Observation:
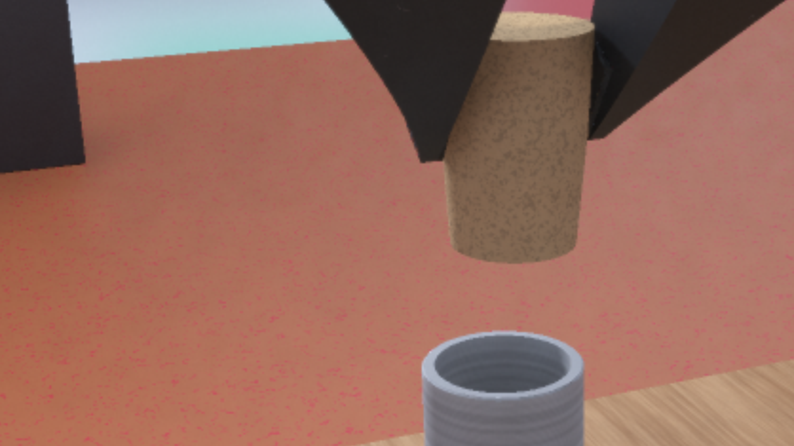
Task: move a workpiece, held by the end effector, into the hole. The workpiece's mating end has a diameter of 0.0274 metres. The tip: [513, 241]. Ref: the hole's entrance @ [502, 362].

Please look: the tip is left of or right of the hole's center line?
right

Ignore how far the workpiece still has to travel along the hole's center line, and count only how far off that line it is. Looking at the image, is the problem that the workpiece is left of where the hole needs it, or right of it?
It's right of it.

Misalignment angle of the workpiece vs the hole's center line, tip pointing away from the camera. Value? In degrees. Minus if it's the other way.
1

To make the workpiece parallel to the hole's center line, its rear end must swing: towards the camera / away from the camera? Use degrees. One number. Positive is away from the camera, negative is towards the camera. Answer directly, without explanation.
1

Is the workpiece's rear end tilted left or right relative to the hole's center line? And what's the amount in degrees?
right, 1°

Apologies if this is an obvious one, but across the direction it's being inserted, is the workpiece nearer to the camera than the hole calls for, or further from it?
nearer

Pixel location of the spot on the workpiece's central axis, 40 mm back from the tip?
[514, 35]

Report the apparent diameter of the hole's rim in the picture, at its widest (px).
137 px

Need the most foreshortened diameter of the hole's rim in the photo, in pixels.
57 px

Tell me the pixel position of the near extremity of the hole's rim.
[502, 393]

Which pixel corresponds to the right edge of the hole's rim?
[571, 361]

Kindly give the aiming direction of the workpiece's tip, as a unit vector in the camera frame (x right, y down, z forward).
[0.01, 0.96, 0.29]

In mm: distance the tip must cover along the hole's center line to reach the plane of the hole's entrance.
27.7 mm

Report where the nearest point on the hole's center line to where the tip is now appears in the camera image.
[500, 232]

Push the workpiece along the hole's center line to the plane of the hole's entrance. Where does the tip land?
[515, 373]
